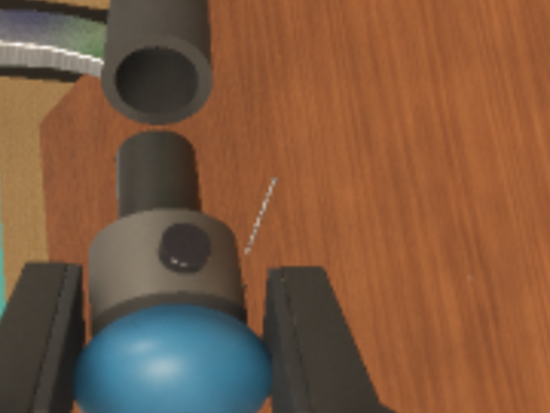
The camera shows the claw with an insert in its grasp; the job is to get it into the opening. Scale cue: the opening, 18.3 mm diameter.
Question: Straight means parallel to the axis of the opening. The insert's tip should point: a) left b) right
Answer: b

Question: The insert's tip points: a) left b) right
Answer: a

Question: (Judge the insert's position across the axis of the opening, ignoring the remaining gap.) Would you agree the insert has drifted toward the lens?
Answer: No

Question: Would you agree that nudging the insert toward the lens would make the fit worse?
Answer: No

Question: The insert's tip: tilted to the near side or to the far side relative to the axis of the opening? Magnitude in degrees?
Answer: 9° to the near side

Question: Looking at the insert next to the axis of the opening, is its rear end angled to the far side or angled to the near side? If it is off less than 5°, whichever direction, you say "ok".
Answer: Far side

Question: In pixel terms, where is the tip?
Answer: (155, 154)

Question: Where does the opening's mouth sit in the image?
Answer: (156, 82)

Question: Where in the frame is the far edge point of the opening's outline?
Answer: (155, 114)

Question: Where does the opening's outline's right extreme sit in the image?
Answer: (198, 83)

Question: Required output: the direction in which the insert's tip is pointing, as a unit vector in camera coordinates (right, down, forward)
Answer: [-0.08, -0.82, 0.56]

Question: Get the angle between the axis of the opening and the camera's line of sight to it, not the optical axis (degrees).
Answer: 37

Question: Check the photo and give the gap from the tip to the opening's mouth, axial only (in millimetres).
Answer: 18

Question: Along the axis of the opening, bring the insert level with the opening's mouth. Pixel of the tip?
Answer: (157, 97)

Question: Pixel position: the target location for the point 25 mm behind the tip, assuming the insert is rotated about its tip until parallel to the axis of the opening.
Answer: (152, 248)
